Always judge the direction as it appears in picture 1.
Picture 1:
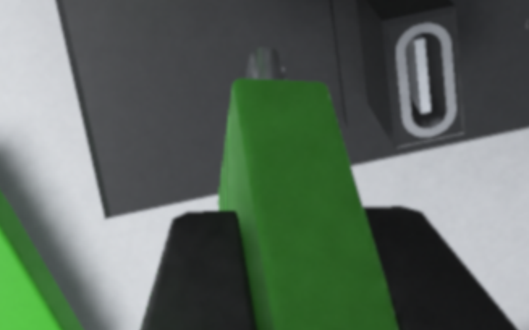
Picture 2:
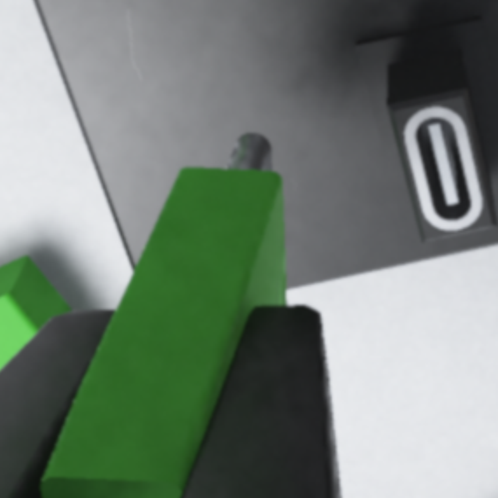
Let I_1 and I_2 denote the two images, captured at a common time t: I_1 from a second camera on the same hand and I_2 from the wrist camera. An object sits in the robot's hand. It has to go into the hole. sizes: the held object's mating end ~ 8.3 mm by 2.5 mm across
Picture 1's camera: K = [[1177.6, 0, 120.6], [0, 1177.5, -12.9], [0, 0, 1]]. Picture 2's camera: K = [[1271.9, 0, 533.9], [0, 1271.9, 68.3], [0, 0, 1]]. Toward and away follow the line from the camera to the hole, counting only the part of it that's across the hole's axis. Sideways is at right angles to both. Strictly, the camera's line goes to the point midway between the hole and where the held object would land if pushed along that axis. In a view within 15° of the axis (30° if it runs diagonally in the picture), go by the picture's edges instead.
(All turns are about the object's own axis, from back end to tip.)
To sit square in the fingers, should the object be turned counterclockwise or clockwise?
counterclockwise
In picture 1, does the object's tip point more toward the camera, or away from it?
away
